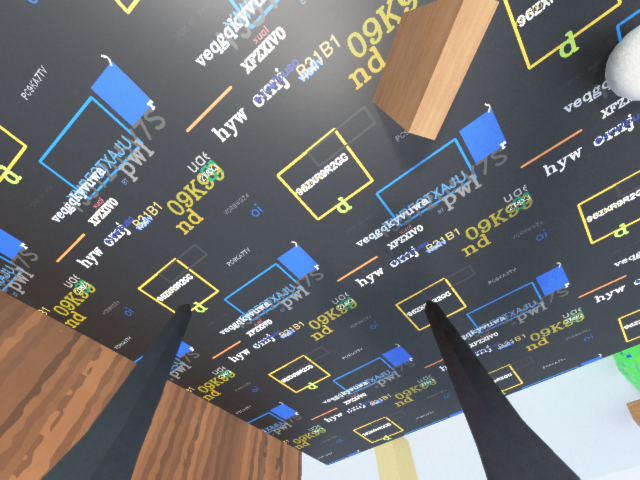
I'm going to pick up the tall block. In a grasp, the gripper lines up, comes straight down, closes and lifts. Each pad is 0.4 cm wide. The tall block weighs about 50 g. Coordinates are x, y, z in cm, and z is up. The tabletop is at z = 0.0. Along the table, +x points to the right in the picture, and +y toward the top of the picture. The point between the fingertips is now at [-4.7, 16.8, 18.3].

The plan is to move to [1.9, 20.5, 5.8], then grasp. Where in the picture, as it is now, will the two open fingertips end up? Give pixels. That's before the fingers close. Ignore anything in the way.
[353, 111] and [475, 112]

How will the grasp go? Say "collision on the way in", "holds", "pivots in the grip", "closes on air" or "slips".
holds
